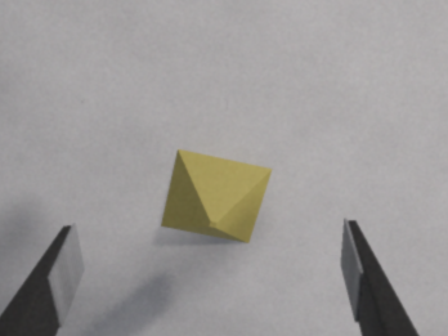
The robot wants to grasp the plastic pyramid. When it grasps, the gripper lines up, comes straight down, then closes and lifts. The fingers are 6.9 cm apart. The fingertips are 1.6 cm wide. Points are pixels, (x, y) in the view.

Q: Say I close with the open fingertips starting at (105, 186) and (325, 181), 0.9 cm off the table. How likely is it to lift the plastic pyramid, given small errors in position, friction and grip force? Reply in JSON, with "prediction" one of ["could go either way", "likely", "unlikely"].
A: {"prediction": "unlikely"}
